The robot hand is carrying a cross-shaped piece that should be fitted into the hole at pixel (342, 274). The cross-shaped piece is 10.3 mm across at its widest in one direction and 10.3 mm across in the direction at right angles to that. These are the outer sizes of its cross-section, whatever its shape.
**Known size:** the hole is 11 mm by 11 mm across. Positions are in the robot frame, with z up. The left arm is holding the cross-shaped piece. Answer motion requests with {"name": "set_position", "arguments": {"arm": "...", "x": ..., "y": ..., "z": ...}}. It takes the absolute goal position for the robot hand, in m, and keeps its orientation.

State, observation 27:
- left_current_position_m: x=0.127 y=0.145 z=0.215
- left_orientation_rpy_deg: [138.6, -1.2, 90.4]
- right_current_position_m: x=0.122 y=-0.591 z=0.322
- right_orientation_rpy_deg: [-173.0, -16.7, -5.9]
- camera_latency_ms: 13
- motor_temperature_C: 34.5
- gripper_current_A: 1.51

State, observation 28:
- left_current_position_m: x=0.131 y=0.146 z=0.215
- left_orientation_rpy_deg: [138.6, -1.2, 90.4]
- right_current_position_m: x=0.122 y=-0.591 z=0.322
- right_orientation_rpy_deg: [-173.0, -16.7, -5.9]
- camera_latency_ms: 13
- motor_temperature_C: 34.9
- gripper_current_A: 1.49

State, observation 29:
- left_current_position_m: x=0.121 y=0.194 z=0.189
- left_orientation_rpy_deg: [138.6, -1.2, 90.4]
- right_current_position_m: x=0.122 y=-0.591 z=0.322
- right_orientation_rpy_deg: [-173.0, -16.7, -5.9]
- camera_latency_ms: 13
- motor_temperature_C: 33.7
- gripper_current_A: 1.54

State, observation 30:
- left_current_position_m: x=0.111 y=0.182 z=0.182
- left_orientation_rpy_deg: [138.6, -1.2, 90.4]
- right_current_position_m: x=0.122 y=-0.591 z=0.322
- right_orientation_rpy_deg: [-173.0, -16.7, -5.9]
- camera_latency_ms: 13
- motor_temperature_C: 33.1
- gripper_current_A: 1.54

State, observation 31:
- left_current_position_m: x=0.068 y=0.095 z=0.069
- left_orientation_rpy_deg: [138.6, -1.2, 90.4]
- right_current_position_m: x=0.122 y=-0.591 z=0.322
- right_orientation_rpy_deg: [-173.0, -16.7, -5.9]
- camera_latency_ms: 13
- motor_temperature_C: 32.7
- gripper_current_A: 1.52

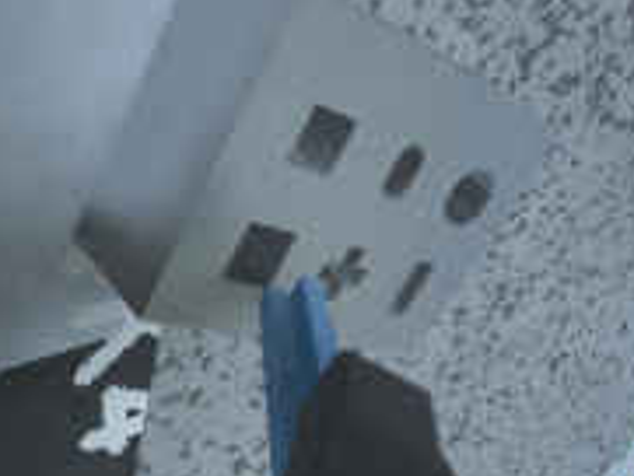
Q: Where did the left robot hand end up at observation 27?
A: x=0.127 y=0.145 z=0.215
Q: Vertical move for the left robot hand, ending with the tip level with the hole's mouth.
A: {"name": "set_position", "arguments": {"arm": "left", "x": 0.068, "y": 0.095, "z": 0.057}}
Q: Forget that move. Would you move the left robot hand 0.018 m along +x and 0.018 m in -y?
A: {"name": "set_position", "arguments": {"arm": "left", "x": 0.086, "y": 0.077, "z": 0.069}}
